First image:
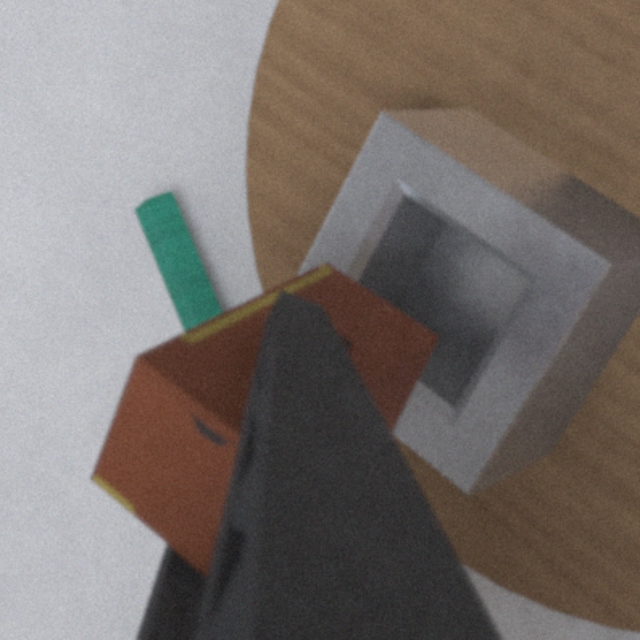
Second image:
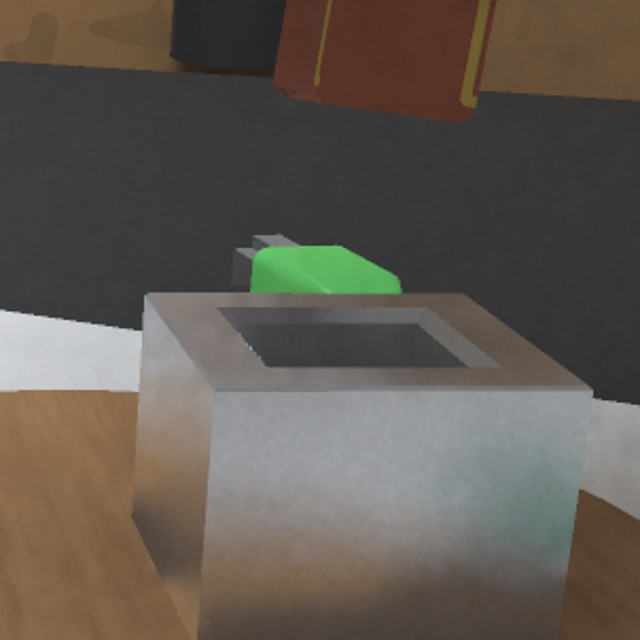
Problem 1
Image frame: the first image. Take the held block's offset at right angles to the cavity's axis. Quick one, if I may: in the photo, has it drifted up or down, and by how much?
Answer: Down, 3.8 mm

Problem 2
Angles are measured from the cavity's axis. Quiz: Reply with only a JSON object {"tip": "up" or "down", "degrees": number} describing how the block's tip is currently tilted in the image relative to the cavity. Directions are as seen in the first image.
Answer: {"tip": "up", "degrees": 8}

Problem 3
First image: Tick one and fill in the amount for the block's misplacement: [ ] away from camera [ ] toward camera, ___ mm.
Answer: Toward camera, 2.3 mm

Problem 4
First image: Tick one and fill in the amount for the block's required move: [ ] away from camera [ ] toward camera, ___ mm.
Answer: Away from camera, 2.3 mm
